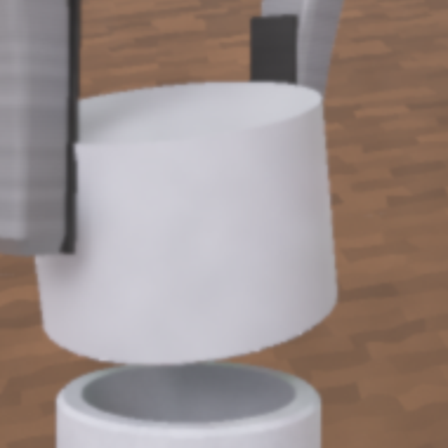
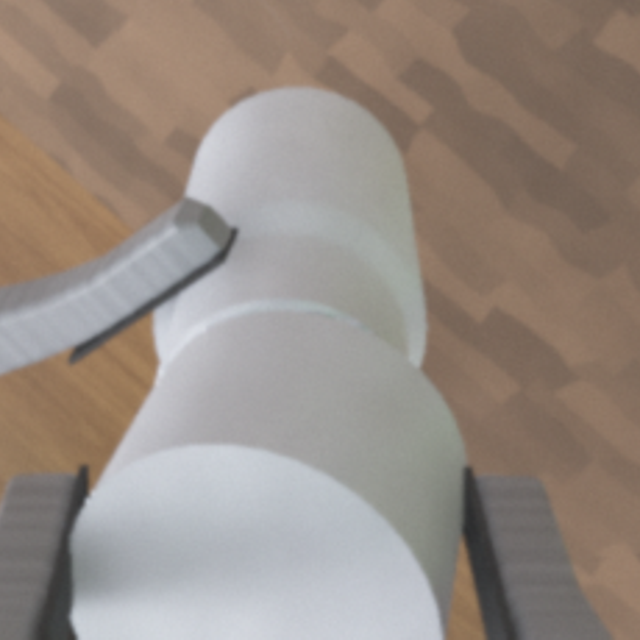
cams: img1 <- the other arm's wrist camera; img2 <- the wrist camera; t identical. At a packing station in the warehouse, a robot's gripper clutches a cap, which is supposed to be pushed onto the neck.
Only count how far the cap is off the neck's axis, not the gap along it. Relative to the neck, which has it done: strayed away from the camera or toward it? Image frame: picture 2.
toward

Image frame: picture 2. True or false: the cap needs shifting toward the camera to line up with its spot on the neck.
False

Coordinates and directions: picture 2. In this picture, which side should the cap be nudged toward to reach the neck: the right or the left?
It should be nudged toward the left.

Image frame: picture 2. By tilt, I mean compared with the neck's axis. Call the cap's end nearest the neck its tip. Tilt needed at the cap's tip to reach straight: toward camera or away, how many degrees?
Away, 3°

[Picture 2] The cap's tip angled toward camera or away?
toward

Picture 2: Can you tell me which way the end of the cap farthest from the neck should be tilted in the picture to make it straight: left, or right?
Right
